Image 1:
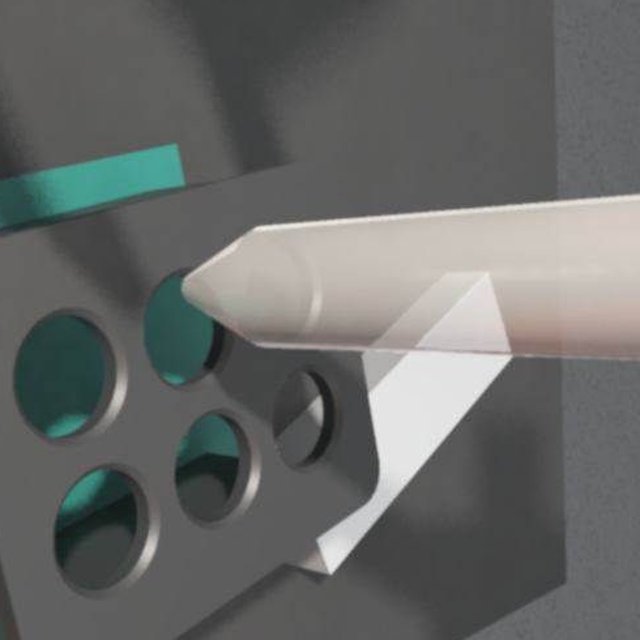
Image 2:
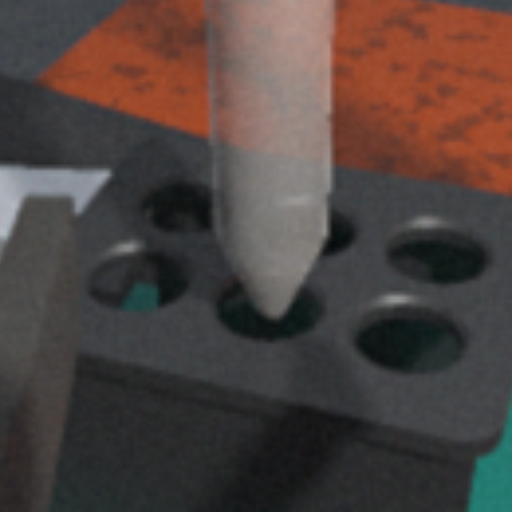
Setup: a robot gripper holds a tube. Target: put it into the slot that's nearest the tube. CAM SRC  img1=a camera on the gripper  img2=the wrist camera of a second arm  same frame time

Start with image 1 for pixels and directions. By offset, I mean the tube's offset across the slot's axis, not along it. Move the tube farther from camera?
Yes

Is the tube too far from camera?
No

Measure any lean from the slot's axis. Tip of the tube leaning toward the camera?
Yes

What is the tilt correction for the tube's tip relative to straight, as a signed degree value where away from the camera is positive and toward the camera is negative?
+1.6°

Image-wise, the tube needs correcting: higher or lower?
Lower

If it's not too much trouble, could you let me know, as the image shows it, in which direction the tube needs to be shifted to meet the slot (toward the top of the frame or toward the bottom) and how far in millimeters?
Toward the bottom of the frame, 7.6 mm

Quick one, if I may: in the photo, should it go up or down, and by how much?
Down, 7.6 mm
